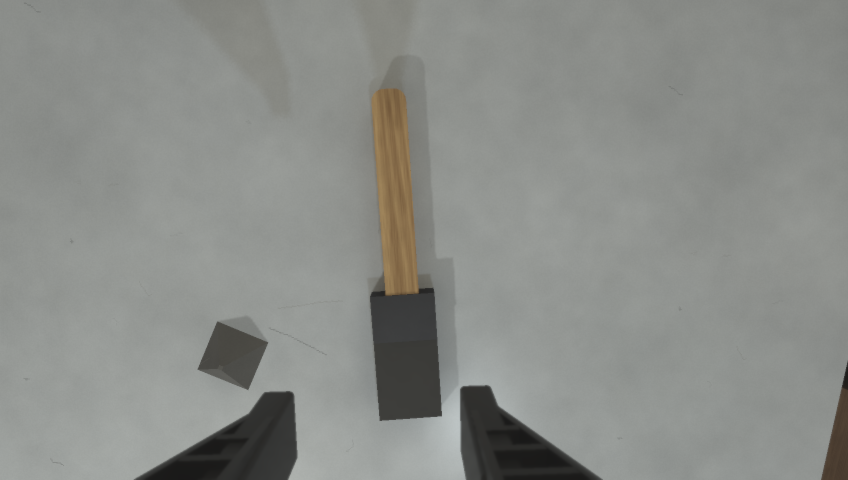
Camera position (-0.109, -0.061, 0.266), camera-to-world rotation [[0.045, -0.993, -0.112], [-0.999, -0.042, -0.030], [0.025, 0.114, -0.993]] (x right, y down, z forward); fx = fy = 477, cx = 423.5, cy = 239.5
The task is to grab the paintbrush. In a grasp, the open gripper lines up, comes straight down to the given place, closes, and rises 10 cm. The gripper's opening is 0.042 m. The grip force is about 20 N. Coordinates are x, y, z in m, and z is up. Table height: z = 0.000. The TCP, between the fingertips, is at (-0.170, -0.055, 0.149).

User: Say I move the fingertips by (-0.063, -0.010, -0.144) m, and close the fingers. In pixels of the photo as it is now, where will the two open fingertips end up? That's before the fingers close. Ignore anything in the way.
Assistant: (372, 405) and (446, 402)

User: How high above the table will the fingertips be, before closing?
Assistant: 0.006 m

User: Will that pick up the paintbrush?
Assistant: Yes
